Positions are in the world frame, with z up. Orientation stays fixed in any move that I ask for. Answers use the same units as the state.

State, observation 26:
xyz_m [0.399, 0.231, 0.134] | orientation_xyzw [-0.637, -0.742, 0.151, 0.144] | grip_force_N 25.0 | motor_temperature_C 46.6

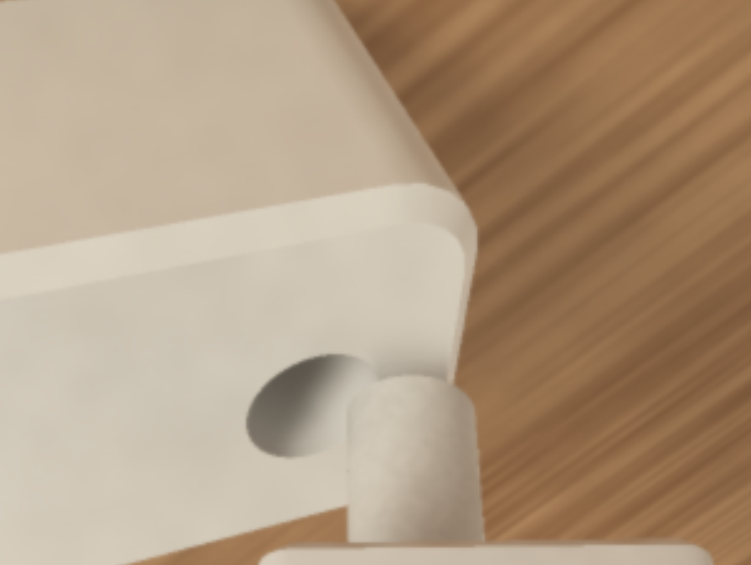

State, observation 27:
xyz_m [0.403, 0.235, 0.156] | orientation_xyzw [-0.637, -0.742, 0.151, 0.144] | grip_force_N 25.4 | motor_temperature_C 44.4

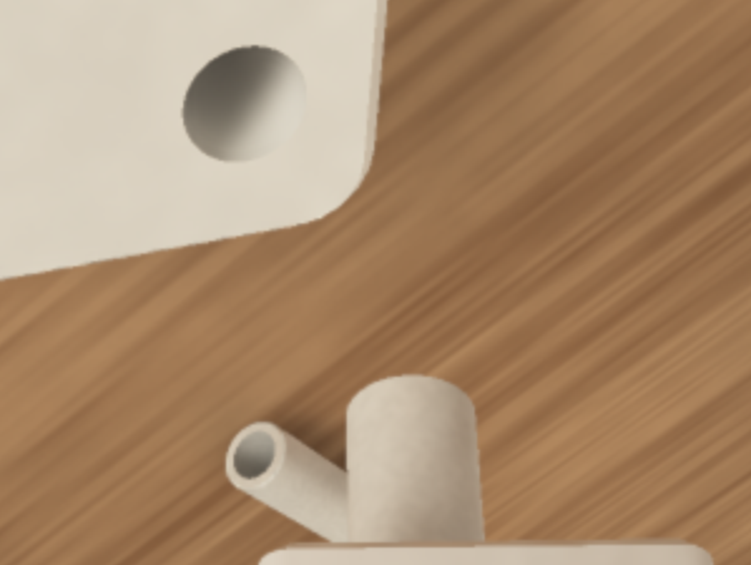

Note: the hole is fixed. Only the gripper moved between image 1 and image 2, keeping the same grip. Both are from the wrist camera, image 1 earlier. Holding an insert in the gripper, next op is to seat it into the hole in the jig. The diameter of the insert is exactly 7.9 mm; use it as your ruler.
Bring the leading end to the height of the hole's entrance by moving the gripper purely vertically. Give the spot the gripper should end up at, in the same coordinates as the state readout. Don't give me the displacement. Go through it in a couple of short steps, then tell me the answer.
Now at [0.403, 0.235, 0.156]
Move by [0.000, 0.000, -0.024]
x: 0.403 + 0.000 = 0.403
y: 0.235 + 0.000 = 0.235
z: 0.156 - 0.024 = 0.132
Answer: [0.403, 0.235, 0.132]

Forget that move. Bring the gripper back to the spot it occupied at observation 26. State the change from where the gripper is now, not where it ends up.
[-0.004, -0.004, -0.022]

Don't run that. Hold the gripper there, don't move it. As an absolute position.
[0.403, 0.235, 0.156]
